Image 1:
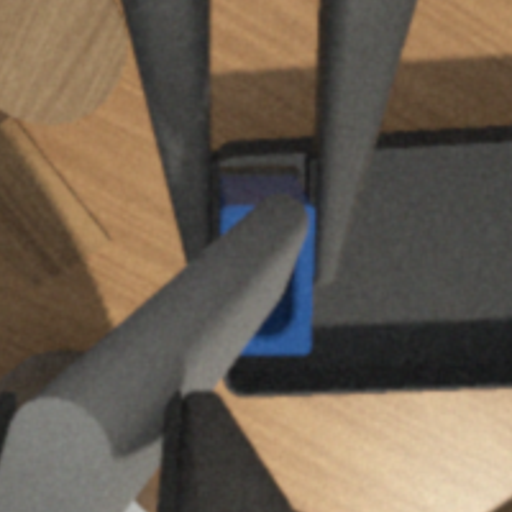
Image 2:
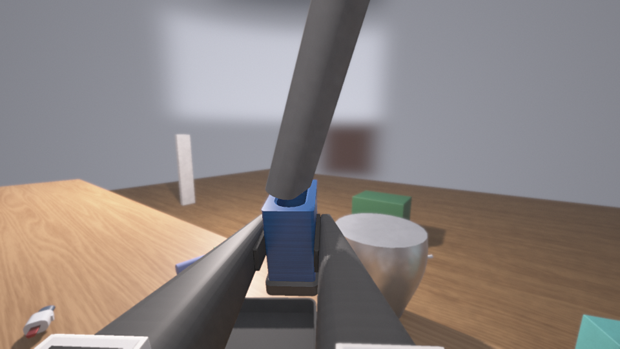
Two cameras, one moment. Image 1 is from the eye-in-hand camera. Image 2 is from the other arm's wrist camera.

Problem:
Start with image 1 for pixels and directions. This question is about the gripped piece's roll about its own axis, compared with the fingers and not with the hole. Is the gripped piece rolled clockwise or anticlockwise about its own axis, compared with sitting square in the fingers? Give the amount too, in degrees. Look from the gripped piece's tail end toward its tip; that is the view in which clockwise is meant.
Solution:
19.5° clockwise
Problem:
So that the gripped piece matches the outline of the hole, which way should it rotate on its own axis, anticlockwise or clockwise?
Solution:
anticlockwise
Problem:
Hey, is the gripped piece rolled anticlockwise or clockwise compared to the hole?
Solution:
clockwise
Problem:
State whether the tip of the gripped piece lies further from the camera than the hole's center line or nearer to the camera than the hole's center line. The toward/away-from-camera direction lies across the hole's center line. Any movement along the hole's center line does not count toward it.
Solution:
nearer
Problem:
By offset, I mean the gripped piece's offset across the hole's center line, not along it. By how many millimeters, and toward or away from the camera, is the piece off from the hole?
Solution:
8.7 mm toward the camera.
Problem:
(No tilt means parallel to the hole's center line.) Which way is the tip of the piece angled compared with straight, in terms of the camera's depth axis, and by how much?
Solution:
Away from the camera, 4.9°
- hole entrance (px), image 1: (266, 282)
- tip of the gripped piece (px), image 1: (269, 251)
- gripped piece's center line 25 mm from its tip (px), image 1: (238, 286)
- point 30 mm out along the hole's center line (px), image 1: (278, 330)
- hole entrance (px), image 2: (293, 192)
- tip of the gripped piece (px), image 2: (289, 186)
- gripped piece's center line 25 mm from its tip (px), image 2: (307, 125)
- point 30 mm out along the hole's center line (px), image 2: (289, 124)
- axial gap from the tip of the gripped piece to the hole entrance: 6.6 mm
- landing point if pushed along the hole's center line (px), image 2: (290, 201)
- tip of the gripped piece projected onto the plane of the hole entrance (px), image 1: (266, 243)
